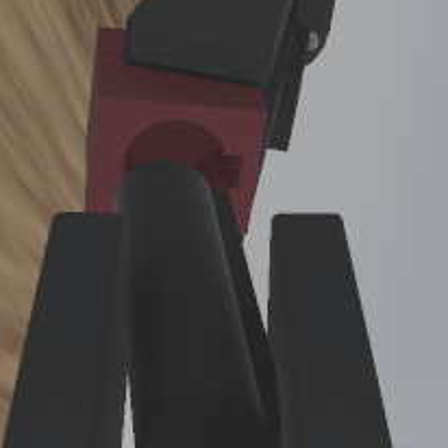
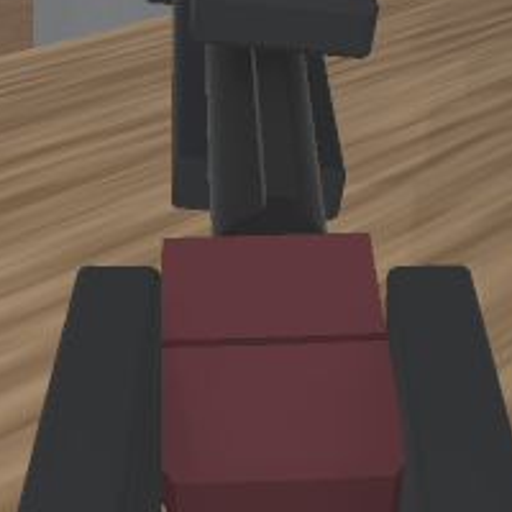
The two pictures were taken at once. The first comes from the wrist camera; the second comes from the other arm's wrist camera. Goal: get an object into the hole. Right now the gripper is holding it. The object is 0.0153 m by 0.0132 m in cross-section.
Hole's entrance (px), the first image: (174, 168)
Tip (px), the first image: (163, 203)
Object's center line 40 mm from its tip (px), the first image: (192, 387)
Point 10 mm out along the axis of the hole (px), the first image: (179, 201)
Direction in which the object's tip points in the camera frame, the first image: [-0.11, -0.38, 0.92]
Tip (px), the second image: (270, 255)
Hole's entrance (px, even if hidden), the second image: (265, 324)
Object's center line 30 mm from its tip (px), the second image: (258, 95)
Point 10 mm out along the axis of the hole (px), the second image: (260, 259)
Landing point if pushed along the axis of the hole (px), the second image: (278, 341)
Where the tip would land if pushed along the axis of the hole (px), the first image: (158, 158)

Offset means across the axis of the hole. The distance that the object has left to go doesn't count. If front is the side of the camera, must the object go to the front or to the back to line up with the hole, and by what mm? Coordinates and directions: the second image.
To the front, 2.7 mm.

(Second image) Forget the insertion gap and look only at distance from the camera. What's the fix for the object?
Move it toward the camera.

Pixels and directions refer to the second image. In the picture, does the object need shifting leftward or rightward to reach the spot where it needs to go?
It needs shifting leftward.

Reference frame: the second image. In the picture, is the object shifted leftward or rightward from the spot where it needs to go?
It's shifted rightward.

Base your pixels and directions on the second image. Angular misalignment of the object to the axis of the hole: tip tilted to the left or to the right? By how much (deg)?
0 degrees

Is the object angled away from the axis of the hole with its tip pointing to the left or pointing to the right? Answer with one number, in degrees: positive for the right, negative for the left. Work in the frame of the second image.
0

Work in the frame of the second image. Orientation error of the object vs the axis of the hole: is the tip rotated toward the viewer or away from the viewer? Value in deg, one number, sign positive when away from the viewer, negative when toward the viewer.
+1

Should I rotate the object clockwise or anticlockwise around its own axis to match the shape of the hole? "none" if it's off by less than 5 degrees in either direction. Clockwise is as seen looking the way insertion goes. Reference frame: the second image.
Clockwise

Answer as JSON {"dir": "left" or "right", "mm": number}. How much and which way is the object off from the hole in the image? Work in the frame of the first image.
{"dir": "left", "mm": 2.2}

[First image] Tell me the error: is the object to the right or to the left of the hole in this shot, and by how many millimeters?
To the left, 2.2 millimeters

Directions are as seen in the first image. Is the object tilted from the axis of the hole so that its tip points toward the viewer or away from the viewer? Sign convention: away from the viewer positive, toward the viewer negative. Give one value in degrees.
0
